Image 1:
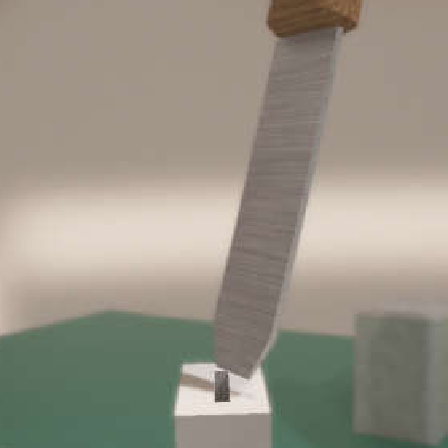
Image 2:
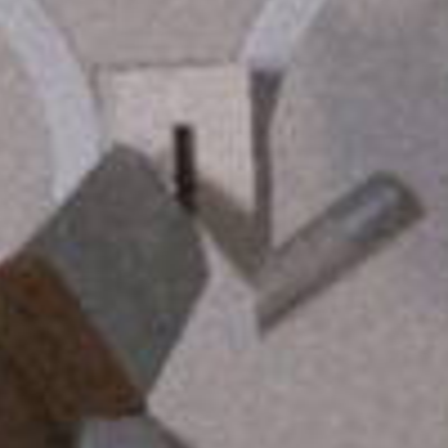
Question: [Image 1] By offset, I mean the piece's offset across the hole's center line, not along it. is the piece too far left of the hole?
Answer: no
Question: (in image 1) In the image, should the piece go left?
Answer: Yes
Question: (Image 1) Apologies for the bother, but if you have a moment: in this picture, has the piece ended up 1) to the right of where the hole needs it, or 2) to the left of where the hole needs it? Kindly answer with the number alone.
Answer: 1
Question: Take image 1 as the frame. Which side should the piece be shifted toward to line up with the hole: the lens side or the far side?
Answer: the far side
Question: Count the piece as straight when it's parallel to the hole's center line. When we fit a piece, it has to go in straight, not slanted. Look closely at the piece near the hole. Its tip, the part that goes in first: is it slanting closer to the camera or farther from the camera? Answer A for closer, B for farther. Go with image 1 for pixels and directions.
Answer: A
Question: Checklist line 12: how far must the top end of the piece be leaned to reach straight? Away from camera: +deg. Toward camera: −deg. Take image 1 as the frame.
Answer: -8°
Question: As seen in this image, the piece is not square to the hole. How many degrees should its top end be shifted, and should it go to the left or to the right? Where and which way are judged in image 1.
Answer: 15 degrees, to the left
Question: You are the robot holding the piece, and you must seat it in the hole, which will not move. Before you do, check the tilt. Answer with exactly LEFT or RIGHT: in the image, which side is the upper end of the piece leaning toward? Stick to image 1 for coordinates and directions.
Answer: RIGHT
